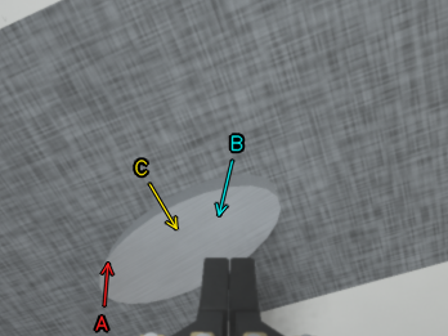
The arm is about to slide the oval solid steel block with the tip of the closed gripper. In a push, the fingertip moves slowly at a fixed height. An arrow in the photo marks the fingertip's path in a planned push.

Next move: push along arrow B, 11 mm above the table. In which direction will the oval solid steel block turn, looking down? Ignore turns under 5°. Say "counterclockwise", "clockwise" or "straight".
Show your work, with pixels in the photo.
The push goes from (232, 160) to (219, 214).
In the photo, it goes mostly down.
The center of mass is at (185, 243).
The push's line passes right of the center of mass.
Pushing down, right of the center of mass, turns it clockwise.
Answer: clockwise
